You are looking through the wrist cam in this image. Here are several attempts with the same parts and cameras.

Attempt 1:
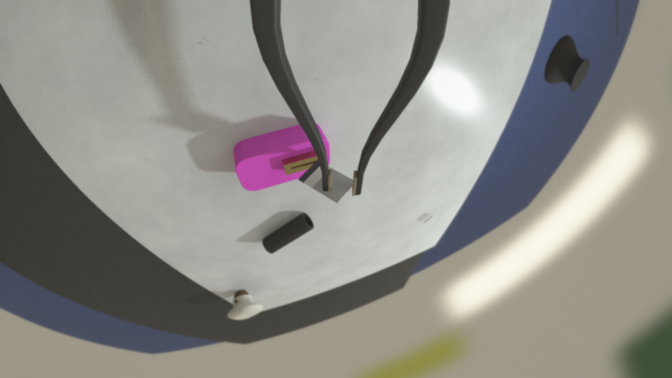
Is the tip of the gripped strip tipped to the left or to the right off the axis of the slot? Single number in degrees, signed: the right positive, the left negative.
-33

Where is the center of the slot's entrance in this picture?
(305, 164)

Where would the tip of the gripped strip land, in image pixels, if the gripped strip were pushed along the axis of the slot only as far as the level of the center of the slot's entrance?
(304, 161)

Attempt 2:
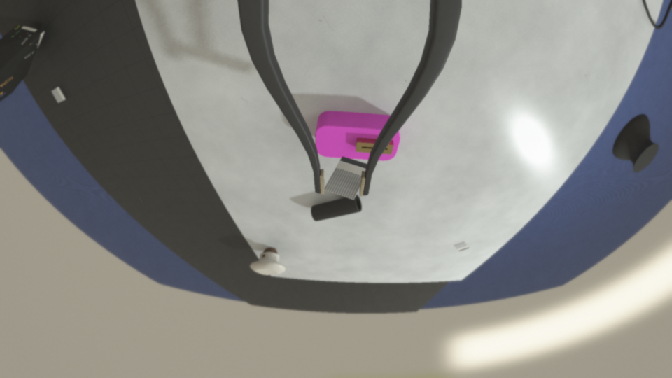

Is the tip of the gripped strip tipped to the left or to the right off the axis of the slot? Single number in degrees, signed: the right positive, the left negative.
19

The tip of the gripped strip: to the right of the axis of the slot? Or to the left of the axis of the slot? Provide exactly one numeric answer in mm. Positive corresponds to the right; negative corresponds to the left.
-12

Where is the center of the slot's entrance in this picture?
(374, 148)

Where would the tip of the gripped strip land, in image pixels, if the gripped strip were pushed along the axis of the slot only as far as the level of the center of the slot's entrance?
(355, 136)

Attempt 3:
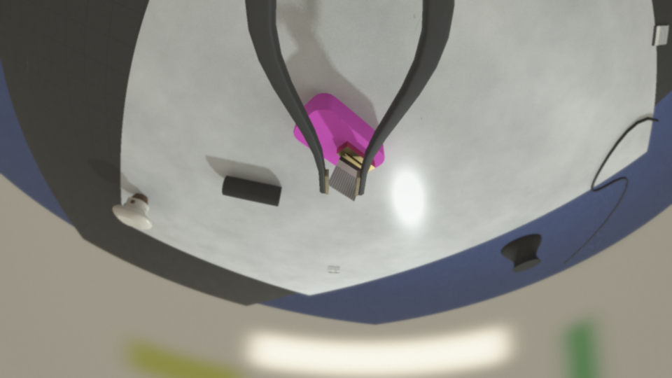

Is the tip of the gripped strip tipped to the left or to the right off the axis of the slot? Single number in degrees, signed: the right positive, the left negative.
13

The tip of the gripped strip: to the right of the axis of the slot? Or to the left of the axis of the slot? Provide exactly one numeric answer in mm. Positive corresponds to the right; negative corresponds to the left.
-2

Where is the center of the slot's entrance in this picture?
(356, 161)

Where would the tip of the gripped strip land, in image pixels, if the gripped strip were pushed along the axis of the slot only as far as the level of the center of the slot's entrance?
(352, 160)

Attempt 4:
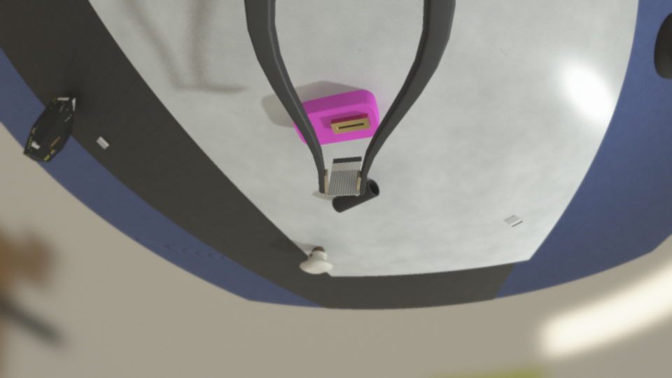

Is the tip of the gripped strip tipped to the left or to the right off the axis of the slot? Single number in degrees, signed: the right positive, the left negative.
0

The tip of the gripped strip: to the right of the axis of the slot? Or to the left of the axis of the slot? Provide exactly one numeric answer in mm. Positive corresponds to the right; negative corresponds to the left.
0

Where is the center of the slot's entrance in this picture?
(350, 126)

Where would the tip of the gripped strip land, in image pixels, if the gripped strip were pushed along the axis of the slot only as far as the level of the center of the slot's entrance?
(350, 128)

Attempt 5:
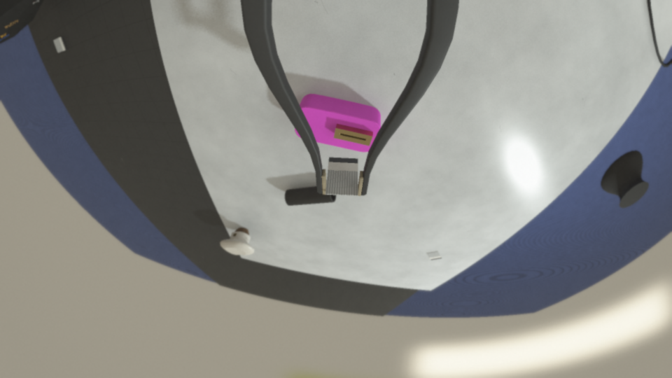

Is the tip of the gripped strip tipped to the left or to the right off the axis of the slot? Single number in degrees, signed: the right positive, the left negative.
-5

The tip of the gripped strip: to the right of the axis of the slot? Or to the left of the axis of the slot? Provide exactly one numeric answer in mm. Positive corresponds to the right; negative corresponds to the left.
-4

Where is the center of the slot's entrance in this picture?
(352, 137)

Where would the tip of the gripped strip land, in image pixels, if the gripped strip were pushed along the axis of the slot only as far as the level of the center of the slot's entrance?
(347, 132)

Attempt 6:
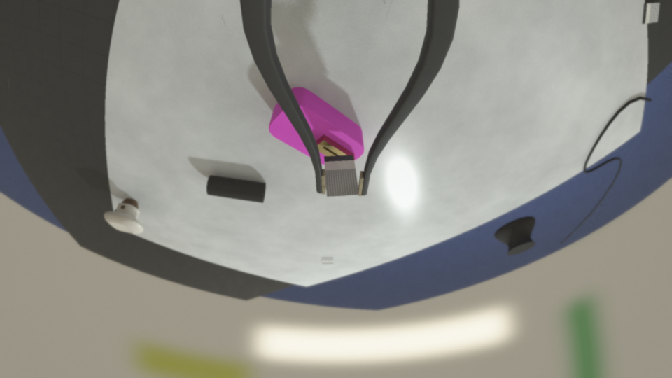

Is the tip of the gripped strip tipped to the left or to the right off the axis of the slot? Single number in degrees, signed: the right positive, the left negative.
-4

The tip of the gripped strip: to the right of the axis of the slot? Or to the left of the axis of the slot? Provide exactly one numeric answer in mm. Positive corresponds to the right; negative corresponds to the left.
2

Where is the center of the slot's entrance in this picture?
(334, 154)

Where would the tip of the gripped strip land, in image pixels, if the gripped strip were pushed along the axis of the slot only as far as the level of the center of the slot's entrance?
(338, 151)

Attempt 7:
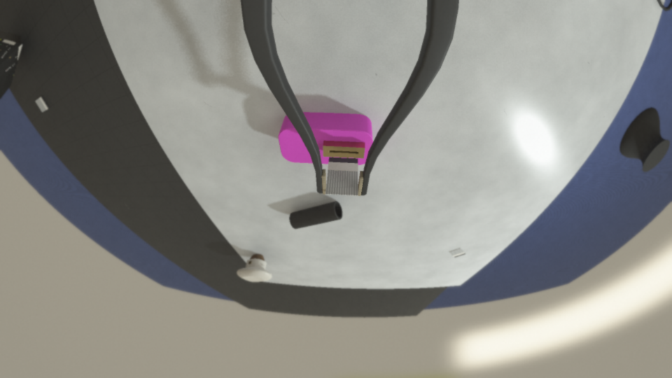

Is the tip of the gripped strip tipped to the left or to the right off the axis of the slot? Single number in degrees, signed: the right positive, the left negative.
0

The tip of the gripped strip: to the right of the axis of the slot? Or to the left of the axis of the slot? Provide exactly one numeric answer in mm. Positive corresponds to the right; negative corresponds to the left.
0

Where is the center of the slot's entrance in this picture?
(343, 152)

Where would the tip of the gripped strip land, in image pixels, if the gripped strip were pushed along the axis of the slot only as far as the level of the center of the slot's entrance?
(343, 152)

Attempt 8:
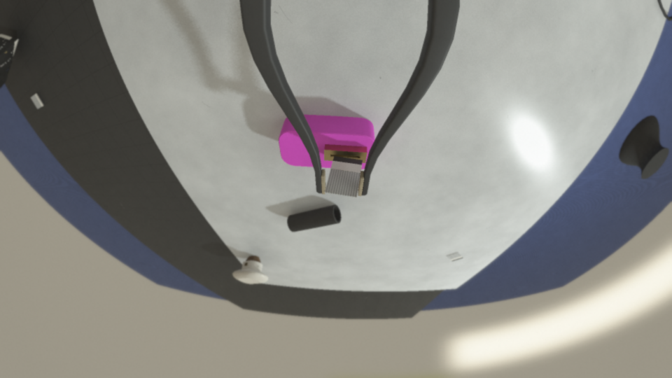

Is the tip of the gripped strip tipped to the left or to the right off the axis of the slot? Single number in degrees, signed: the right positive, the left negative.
7

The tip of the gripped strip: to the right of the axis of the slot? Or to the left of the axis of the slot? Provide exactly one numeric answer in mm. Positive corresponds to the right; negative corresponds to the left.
2

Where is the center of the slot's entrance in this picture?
(345, 156)

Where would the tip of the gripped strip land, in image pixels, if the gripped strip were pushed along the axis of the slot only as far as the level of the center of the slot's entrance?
(348, 157)
